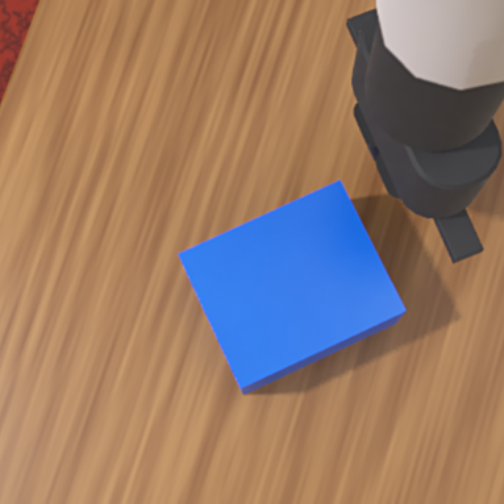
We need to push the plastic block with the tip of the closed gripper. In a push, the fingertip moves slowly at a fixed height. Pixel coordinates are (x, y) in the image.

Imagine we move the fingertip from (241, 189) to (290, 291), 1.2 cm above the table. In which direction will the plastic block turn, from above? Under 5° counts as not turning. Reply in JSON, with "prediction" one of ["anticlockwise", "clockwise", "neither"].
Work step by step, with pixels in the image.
In the image, it goes mostly down.
The center of mass is at (290, 289).
The push's line passes through the center of mass.
Pushing down, through the center of mass, slides it with almost no turn.
Answer: {"prediction": "neither"}
